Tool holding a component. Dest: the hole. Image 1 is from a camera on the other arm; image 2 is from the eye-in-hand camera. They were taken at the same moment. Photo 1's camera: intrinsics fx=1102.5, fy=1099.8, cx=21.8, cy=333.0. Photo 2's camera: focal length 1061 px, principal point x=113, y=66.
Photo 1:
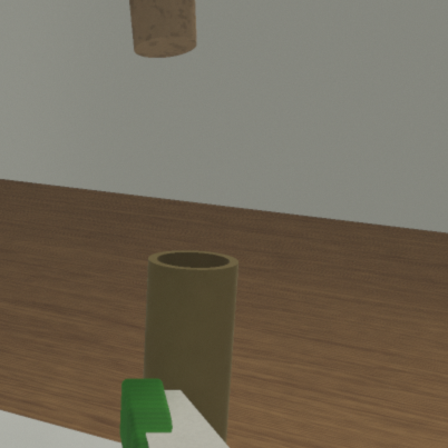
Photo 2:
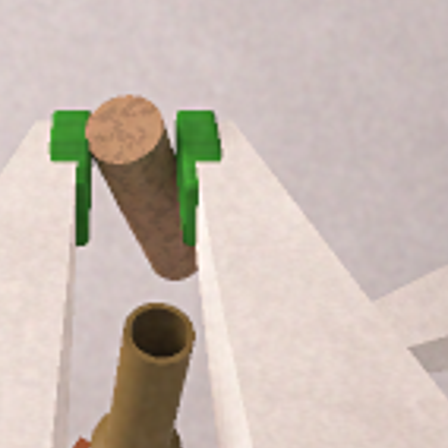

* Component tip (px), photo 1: x=165, y=47
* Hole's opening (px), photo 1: x=193, y=259
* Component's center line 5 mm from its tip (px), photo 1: x=163, y=19
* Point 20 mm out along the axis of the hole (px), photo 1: x=199, y=145
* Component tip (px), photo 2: x=176, y=254
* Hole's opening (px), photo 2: x=159, y=332
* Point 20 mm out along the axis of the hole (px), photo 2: x=170, y=276
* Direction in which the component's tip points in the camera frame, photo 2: [0.23, 0.58, 0.78]
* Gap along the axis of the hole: 36.2 mm
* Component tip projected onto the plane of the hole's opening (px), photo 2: x=155, y=360
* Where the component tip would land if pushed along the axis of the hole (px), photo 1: x=155, y=255

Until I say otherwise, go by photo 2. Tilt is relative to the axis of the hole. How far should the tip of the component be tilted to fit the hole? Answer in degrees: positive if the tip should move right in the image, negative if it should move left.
-16°

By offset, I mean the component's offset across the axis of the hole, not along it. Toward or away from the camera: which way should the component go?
Away from the camera

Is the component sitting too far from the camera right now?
No

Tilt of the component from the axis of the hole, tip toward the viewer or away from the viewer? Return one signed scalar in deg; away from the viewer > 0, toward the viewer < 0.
15

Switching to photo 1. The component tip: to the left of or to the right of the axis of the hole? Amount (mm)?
6.6 mm left

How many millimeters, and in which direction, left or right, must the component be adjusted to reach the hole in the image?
6.6 mm, right
